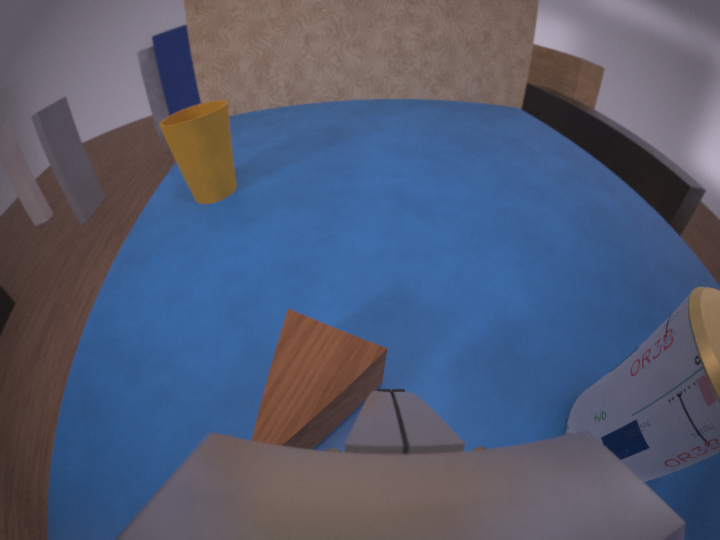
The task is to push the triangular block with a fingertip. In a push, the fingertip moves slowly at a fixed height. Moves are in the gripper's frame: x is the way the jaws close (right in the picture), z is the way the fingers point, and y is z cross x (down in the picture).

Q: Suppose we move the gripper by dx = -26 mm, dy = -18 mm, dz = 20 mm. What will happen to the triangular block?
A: It slides, and turns counterclockwise by about 35° (seen from above).

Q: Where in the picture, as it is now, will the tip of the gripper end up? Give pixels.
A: (336, 348)

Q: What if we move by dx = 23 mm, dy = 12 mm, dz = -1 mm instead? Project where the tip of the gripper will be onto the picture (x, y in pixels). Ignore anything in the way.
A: (438, 426)

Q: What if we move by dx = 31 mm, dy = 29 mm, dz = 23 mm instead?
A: (440, 426)
